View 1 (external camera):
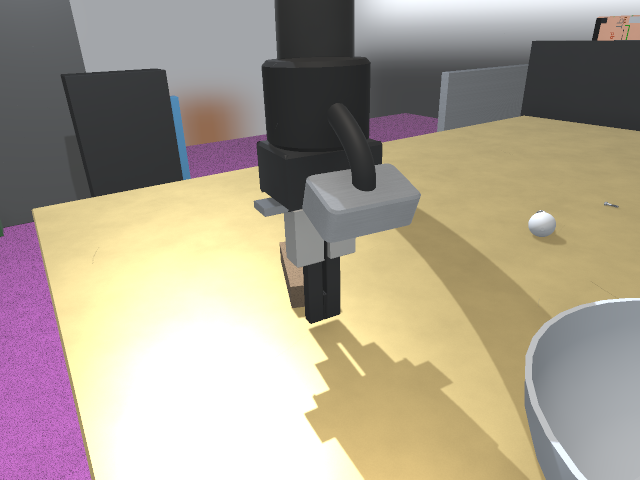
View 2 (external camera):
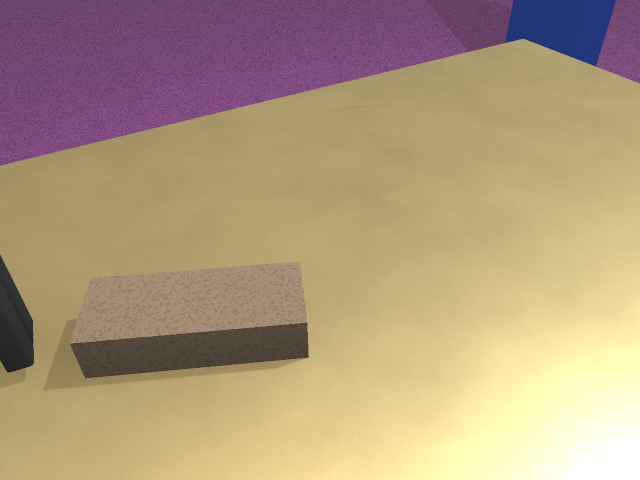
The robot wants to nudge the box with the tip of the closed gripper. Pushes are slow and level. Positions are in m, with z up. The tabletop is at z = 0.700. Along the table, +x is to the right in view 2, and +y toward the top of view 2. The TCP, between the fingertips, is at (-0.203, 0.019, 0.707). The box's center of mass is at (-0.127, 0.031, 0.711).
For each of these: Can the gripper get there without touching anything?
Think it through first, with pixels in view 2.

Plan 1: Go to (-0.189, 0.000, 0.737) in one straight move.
Path of the gripper's tip: (20, 345) to (7, 332)
Height above the table: 0.007 m to 0.037 m
Nothing is in the way.
Answer: Yes
